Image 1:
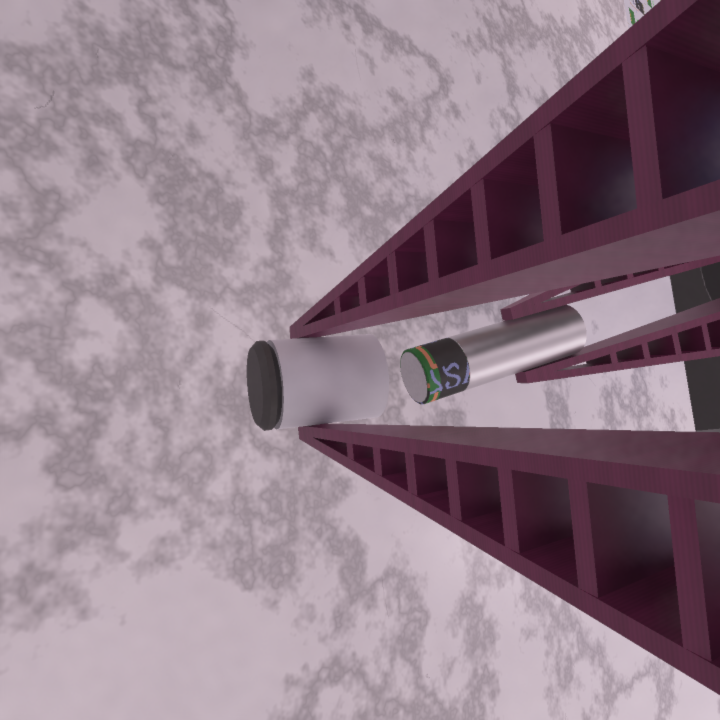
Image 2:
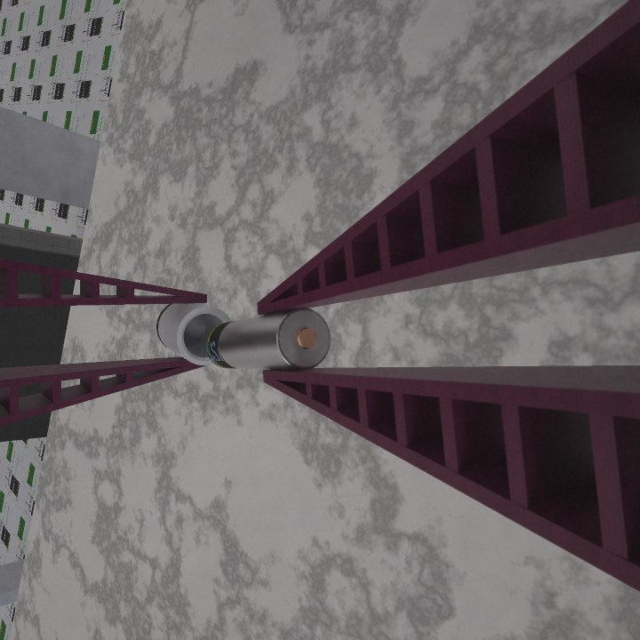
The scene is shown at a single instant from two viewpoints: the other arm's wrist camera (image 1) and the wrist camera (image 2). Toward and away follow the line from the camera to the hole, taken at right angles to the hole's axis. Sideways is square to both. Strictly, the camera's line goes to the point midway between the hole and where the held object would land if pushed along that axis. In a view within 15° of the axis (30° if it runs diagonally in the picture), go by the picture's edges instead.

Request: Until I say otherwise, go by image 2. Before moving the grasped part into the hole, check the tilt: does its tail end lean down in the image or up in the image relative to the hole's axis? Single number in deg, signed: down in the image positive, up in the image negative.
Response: -10
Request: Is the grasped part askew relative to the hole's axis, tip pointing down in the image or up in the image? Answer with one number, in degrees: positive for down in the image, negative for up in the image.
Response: 10
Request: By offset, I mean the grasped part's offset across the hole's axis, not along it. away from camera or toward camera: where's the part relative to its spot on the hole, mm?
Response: away from camera, 3 mm
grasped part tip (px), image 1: (413, 377)
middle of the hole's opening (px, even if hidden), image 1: (371, 375)
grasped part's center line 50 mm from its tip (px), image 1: (568, 328)
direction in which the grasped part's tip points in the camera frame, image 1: [-0.90, 0.26, -0.36]
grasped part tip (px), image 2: (227, 345)
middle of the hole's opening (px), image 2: (206, 336)
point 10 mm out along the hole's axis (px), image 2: (217, 340)
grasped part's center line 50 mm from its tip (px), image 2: (305, 338)
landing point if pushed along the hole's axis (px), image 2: (214, 339)
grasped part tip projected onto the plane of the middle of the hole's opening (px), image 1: (367, 381)
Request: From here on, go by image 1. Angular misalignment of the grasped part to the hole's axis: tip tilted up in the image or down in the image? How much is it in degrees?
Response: down, 11°
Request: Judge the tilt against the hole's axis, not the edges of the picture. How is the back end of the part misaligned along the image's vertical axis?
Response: Tilted up
